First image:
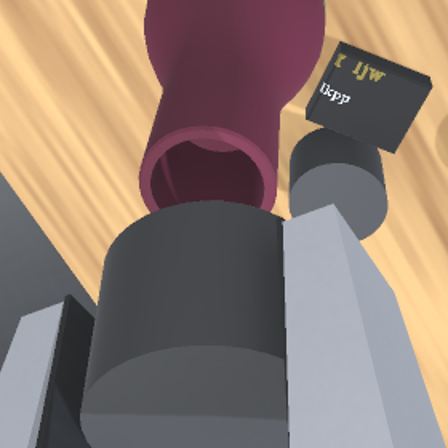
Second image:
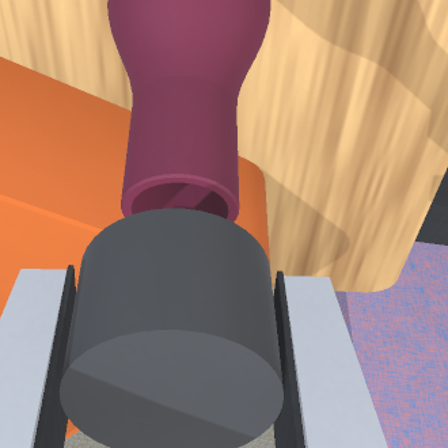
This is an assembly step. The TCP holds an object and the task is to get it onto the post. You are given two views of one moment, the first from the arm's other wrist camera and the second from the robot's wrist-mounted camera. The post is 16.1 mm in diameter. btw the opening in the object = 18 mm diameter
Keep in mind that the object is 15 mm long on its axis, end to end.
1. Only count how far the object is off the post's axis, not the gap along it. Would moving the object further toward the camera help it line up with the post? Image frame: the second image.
No
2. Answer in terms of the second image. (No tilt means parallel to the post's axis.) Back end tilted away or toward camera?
toward
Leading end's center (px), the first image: (213, 275)
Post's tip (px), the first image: (207, 187)
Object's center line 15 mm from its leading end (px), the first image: (209, 420)
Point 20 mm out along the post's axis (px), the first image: (184, 322)
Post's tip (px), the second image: (179, 210)
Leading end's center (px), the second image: (175, 273)
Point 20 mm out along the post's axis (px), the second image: (172, 365)
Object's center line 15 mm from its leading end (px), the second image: (171, 396)
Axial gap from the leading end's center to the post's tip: 10.7 mm
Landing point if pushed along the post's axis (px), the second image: (179, 196)
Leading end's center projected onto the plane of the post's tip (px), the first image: (222, 208)
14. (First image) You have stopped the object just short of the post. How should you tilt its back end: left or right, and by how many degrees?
Left, 5.6°
